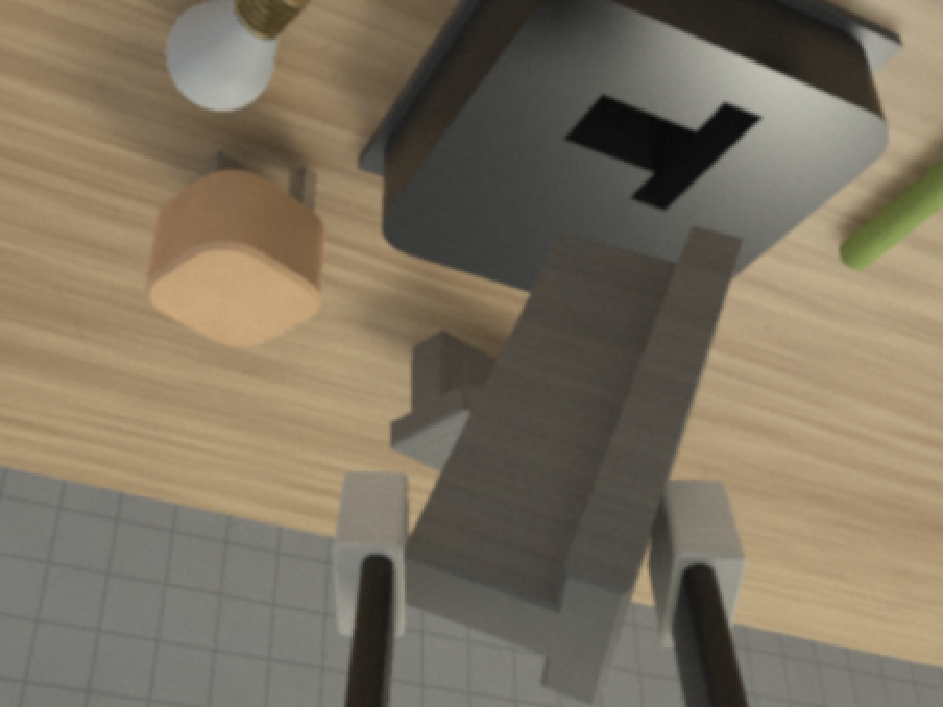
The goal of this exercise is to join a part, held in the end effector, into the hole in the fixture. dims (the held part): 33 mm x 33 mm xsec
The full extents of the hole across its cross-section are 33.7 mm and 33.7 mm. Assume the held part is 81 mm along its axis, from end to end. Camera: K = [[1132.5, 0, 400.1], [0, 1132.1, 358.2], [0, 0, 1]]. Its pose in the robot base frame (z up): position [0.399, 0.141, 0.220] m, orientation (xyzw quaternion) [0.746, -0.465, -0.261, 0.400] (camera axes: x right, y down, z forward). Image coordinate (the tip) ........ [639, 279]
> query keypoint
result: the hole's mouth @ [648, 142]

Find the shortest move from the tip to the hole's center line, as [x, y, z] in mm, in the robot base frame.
[0.1, -6.8, 0.0]
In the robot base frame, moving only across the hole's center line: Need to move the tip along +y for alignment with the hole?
no
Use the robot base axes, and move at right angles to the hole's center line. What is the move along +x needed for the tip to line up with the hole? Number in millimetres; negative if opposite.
0
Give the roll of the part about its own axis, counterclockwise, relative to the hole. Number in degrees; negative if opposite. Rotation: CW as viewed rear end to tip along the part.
+27
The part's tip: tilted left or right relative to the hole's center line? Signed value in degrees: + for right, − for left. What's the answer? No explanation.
+18
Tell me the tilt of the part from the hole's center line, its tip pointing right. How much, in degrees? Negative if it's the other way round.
+18
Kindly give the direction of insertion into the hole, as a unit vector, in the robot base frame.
[0.00, 0.00, -1.00]
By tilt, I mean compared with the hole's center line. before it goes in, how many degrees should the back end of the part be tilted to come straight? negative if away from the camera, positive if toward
-16°
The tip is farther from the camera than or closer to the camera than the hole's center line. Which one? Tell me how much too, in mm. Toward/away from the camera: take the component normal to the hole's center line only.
4 mm closer
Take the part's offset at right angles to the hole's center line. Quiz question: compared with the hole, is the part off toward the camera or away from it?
Toward it
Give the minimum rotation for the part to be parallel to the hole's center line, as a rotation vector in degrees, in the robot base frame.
[24, 0, 0]
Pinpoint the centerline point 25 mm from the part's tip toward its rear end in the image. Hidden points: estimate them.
[604, 366]
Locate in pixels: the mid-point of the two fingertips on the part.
[529, 520]
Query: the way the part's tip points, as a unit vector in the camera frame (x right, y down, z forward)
[0.39, -0.66, 0.64]
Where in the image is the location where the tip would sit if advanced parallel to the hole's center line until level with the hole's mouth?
[621, 132]
